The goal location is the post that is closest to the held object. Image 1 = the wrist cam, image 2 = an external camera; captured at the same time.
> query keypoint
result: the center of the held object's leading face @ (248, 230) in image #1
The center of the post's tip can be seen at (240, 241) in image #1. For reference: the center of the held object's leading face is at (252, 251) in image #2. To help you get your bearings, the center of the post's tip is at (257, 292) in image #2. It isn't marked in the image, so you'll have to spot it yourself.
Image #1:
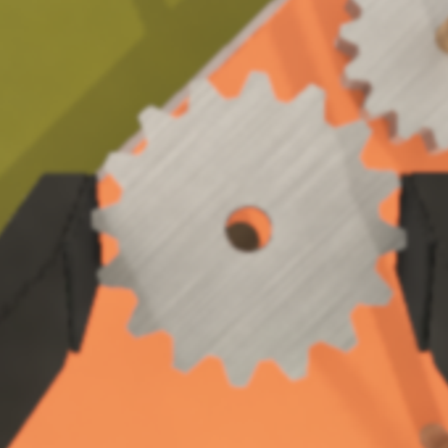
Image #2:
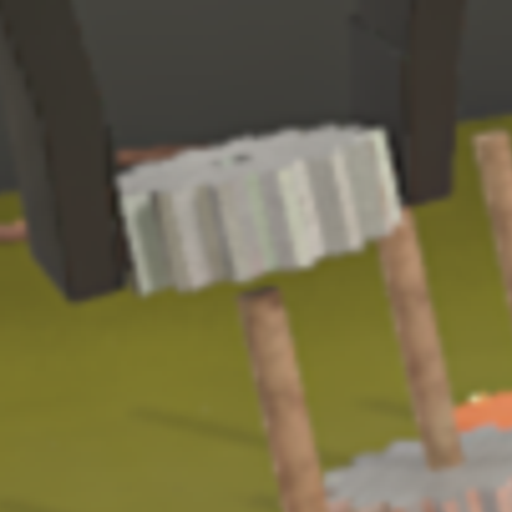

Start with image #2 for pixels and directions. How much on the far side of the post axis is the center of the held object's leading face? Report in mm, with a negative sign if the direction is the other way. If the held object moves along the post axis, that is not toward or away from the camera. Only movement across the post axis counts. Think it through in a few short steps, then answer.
Leading end at (252, 251), post at (257, 292)
Gap along the axis ≈ 5.2 mm
Pushed straight on, it lands at (261, 288)
Its miss has a component of 2.5 px away from the camera
Scale that way ≈ 1.36 px/mm
Offset = 2.5 / 1.36 = 1.8 mm
Answer: +1.8
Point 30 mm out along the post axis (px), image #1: (238, 241)
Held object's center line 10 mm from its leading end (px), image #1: (248, 229)
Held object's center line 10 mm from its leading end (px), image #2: (236, 178)
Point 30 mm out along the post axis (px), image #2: (209, 72)
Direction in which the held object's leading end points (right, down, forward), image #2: [0.21, 0.98, 0.04]
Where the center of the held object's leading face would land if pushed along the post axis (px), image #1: (248, 230)
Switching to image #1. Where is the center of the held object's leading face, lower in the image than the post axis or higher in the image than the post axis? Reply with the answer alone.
Higher
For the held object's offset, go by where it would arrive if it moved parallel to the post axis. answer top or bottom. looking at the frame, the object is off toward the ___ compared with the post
top
